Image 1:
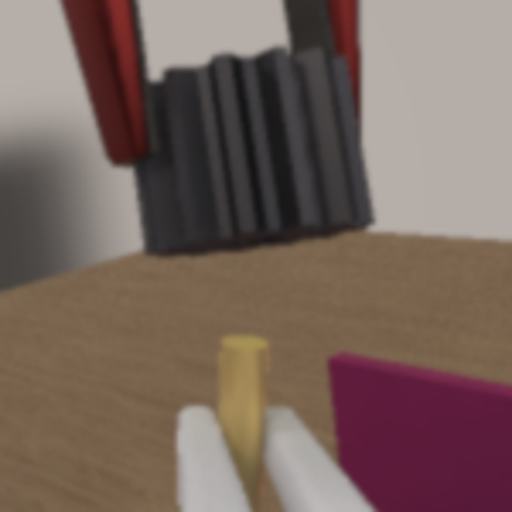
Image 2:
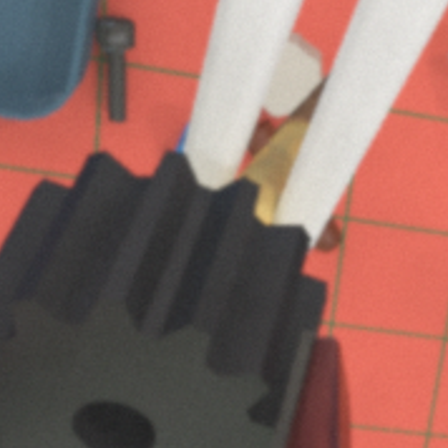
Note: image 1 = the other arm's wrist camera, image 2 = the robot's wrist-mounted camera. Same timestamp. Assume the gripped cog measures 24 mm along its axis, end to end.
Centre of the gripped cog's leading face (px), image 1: (257, 241)
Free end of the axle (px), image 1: (244, 342)
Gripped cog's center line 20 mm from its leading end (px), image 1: (236, 107)
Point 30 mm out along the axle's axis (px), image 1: (252, 137)
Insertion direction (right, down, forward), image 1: [-0.01, 0.99, 0.15]
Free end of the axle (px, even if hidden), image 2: (222, 236)
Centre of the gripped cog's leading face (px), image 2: (174, 276)
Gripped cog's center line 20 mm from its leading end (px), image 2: (124, 403)
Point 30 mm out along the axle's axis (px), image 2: (146, 328)
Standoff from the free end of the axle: 14.9 mm
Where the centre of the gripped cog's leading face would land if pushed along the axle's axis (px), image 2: (210, 235)
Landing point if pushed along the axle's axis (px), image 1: (253, 341)
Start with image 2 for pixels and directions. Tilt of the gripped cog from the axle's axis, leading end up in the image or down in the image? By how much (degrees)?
Up, 19°
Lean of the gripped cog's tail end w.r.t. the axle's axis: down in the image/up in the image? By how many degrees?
Down, 19°
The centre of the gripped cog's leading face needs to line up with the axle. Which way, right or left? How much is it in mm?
Right, 1.4 mm
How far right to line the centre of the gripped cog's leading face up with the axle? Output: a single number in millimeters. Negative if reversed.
1.4
